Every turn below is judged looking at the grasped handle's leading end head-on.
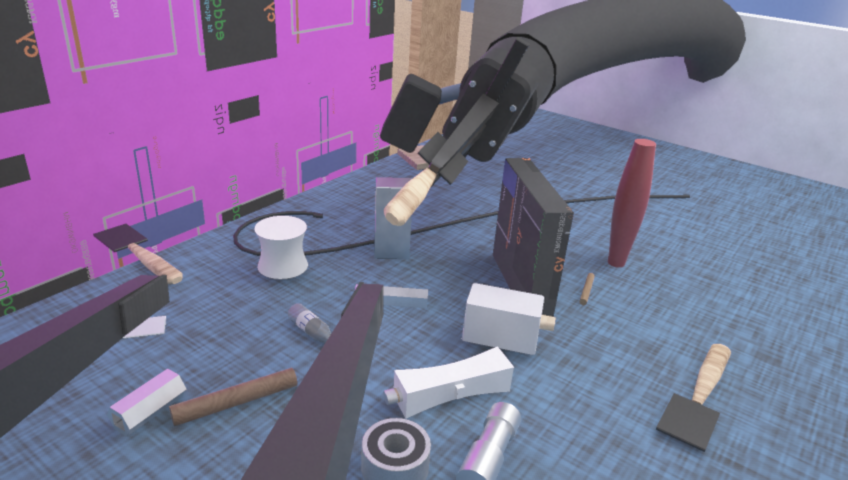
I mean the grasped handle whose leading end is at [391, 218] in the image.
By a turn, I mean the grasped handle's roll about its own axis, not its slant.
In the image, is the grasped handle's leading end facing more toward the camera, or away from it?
Toward
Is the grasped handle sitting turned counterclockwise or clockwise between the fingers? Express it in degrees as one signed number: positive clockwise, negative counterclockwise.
15
